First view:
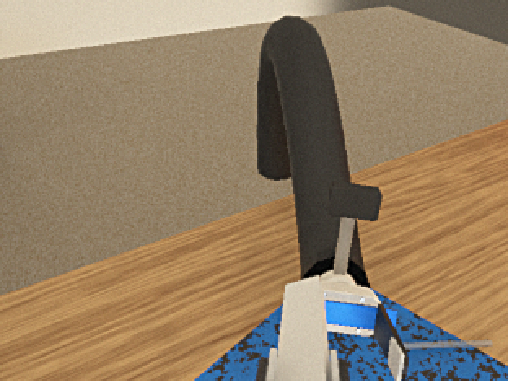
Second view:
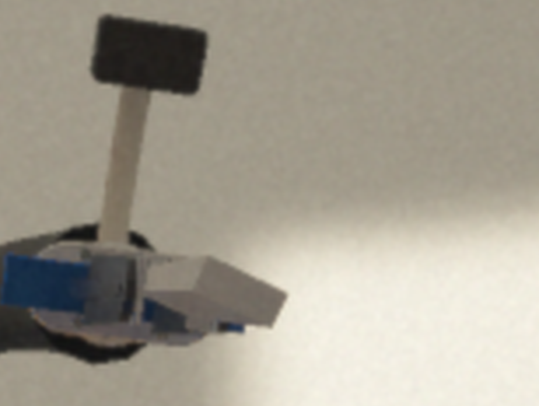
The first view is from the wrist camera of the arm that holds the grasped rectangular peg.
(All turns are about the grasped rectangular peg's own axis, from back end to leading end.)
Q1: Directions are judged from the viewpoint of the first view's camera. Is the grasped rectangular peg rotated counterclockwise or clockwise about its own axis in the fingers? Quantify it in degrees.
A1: counterclockwise, 18 deg

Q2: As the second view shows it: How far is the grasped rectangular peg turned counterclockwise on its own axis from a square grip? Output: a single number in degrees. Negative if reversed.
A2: -18
